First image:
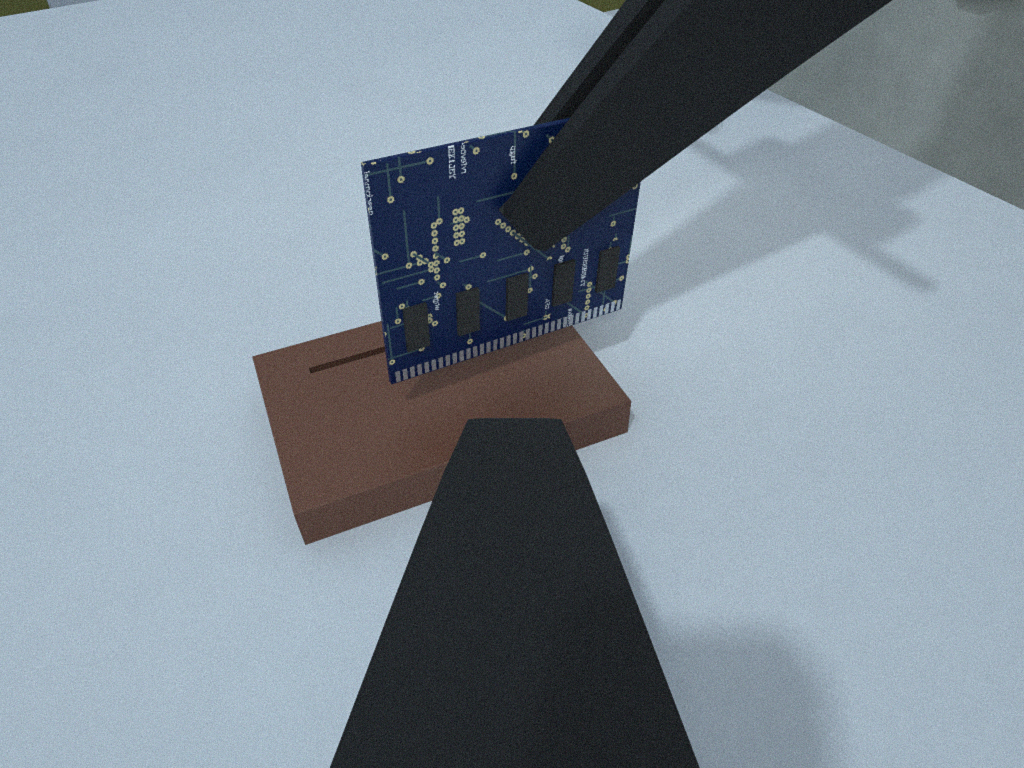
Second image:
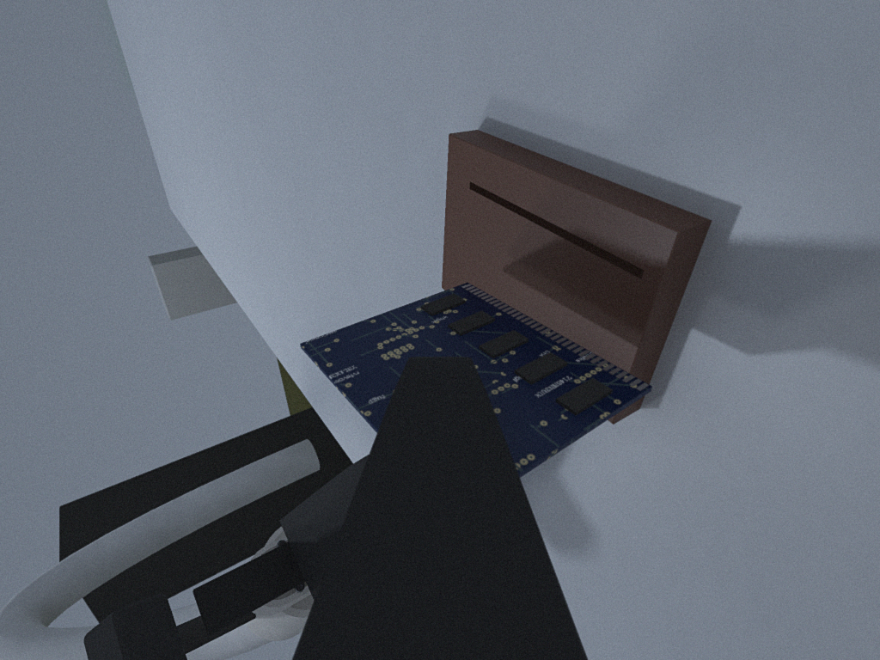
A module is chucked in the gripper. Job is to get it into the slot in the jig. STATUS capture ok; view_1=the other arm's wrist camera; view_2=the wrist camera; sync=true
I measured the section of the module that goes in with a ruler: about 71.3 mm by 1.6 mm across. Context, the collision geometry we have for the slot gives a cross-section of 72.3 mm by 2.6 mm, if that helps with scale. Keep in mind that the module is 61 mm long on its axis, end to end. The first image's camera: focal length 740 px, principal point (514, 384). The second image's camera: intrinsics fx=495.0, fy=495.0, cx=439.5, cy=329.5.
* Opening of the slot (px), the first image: (429, 336)
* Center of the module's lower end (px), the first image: (512, 343)
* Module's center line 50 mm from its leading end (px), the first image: (516, 176)
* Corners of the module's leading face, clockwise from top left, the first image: (394, 379), (614, 307), (617, 310), (396, 383)
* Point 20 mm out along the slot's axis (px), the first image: (421, 282)
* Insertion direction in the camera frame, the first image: [0.02, 0.72, 0.69]
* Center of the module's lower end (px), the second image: (544, 327)
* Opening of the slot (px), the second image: (542, 222)
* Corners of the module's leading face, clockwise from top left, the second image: (470, 283), (647, 383), (646, 388), (470, 287)
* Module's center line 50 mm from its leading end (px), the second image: (401, 394)
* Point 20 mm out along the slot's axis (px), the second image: (489, 236)
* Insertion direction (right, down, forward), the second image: [0.83, -0.30, 0.47]
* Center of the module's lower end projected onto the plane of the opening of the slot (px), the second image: (568, 317)
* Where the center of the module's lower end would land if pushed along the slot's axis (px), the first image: (513, 369)
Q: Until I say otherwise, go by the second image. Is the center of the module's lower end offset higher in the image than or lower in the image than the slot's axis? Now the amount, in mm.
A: Lower, 30 mm
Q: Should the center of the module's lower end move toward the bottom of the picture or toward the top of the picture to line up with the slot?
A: Up
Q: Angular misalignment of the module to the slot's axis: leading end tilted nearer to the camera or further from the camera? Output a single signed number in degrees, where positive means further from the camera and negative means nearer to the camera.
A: 1
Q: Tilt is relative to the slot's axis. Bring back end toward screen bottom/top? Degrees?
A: Toward screen top, 2°
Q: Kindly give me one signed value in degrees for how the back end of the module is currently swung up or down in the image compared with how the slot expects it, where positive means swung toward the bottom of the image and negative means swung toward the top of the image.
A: +2°
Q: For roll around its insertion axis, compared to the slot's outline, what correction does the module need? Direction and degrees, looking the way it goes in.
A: Clockwise 5°
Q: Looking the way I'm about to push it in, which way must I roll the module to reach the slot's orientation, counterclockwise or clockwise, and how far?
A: Clockwise, 5°.
